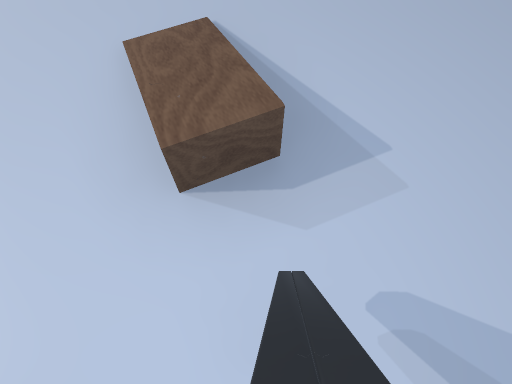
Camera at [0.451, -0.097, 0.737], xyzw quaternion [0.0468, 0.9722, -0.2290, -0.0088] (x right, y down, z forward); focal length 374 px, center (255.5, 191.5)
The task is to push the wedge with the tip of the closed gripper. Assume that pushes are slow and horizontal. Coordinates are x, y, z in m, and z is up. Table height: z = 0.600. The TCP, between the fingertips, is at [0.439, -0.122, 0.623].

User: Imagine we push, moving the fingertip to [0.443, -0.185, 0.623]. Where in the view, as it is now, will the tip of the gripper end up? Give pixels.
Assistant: [257, 116]

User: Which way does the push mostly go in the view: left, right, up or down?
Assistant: up

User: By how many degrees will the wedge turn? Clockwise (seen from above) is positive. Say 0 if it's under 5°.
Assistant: -6
